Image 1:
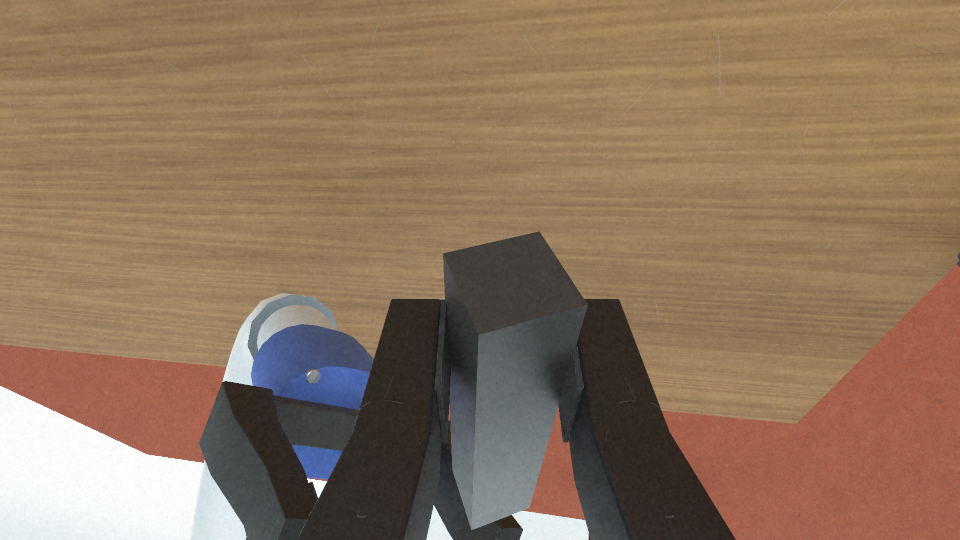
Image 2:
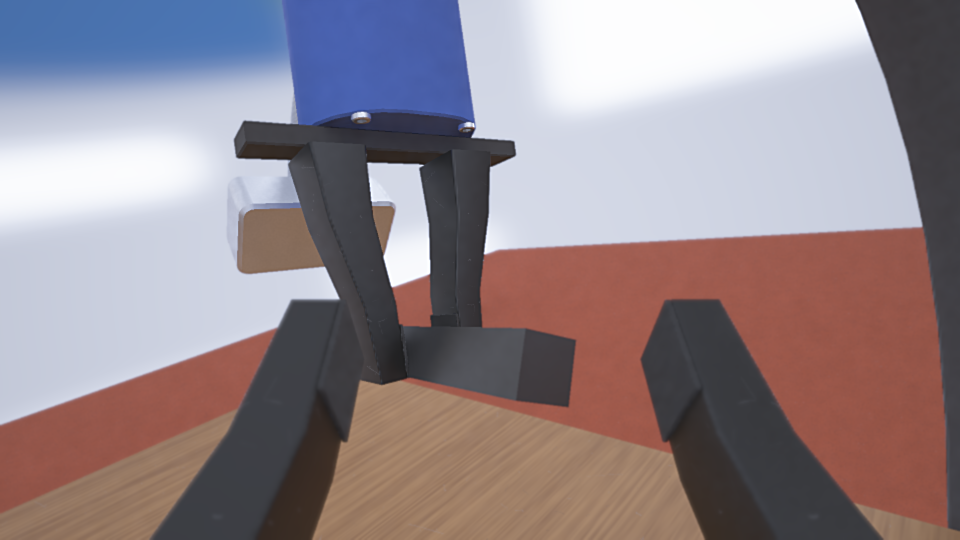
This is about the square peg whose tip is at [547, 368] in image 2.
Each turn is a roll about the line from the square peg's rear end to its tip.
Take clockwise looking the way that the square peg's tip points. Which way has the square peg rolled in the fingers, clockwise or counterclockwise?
counterclockwise

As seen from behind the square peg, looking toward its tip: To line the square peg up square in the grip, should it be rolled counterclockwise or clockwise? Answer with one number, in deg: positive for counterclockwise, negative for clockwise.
-20

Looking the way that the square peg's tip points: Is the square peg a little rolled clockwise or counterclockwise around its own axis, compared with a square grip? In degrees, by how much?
counterclockwise, 20°

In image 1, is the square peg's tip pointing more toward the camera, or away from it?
away
